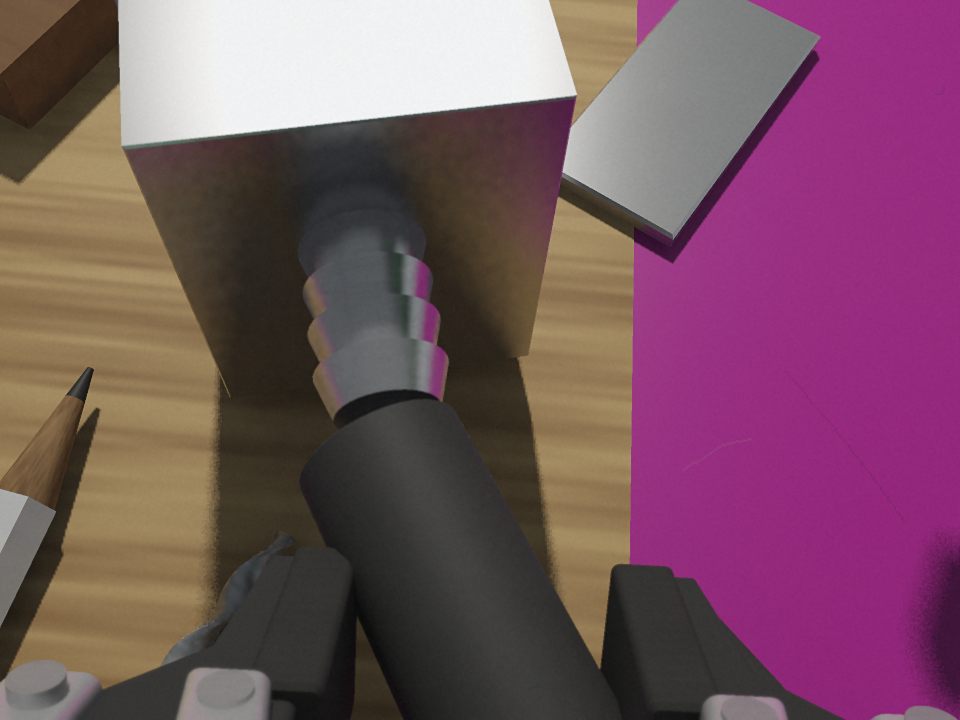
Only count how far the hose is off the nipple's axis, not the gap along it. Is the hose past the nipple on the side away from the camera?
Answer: Yes
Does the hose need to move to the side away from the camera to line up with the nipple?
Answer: No
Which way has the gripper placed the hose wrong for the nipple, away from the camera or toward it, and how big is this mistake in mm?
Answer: Away from the camera, 3 mm.
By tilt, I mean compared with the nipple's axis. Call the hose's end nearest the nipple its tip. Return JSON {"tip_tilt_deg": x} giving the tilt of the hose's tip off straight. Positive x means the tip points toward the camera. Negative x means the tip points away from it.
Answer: {"tip_tilt_deg": -4}
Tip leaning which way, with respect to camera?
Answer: Away from the camera.
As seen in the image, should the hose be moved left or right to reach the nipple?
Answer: Right
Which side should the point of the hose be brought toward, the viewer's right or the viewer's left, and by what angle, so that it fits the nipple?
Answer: The viewer's right, 16°
